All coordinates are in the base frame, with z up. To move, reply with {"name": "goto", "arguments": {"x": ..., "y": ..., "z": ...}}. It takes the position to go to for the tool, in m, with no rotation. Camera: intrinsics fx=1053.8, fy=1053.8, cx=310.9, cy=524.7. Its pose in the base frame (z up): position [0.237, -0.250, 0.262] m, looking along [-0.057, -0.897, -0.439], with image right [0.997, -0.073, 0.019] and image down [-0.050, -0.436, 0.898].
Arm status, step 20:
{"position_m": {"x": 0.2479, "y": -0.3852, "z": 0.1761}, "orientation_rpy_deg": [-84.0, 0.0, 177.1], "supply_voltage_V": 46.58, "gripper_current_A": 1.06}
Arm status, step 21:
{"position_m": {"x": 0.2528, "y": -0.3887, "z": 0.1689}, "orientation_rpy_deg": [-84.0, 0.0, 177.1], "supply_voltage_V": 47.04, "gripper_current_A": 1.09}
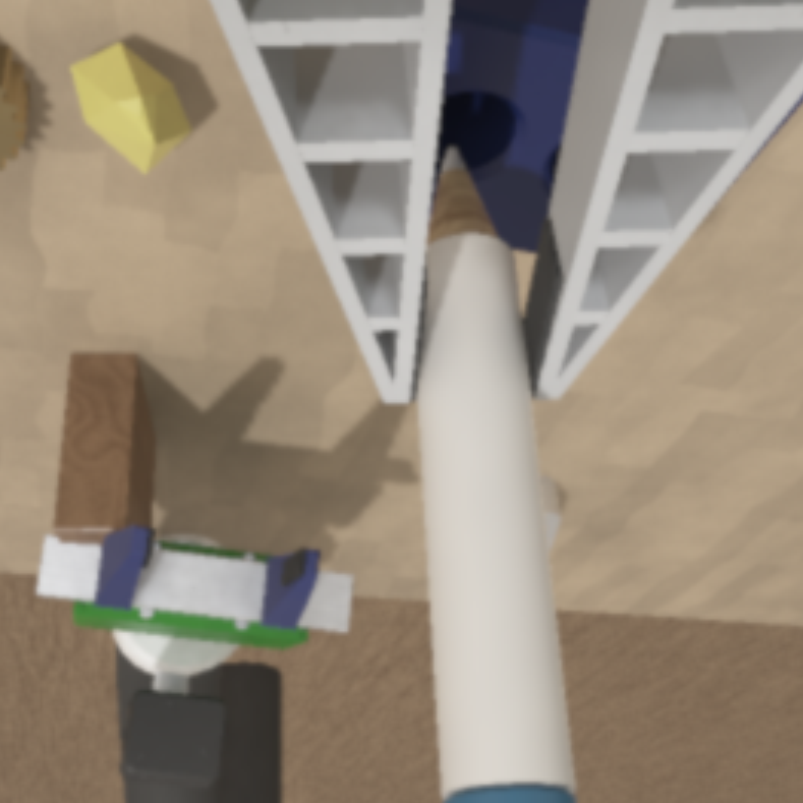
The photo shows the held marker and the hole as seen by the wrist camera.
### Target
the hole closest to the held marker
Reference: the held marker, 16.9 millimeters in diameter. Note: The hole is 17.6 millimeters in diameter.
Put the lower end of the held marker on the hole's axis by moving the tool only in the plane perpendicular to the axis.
{"name": "goto", "arguments": {"x": 0.2551, "y": -0.3878, "z": 0.1689}}
